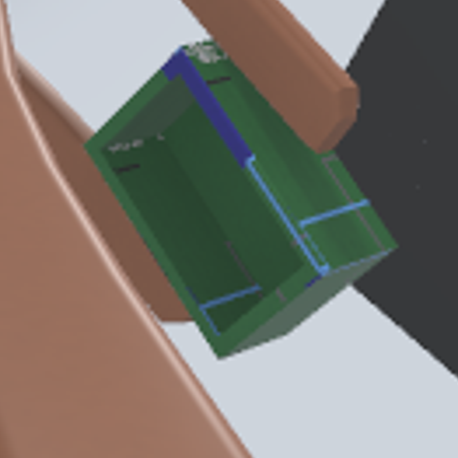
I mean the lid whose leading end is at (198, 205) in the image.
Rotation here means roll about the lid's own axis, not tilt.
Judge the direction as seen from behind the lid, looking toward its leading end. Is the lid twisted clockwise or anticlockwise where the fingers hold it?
Anticlockwise
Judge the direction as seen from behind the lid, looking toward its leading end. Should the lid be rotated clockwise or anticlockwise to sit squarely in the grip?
Clockwise
